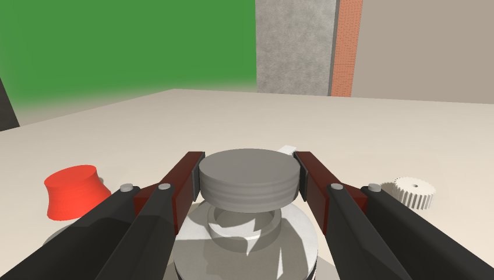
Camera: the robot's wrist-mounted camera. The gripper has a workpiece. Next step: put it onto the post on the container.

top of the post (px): (244, 210)
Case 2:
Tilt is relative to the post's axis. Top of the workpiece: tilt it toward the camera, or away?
Toward
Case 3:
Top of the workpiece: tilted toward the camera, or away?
Away
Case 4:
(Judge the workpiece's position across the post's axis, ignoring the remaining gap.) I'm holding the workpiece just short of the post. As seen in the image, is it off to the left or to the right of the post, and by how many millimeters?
To the right, 3.8 mm
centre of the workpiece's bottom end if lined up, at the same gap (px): (242, 174)
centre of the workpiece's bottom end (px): (249, 187)
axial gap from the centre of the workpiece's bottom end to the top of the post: 27.9 mm
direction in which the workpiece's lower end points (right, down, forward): [0.00, 0.97, 0.25]
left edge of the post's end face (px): (208, 212)
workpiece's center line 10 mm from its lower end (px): (249, 170)
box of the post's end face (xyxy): [208, 190, 280, 237]
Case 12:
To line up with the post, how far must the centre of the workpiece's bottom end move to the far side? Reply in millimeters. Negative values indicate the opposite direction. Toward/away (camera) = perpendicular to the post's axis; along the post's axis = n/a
+14.3
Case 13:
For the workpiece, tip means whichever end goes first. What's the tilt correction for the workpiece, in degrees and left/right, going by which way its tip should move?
2° right
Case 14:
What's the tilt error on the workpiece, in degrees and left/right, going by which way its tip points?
2° left
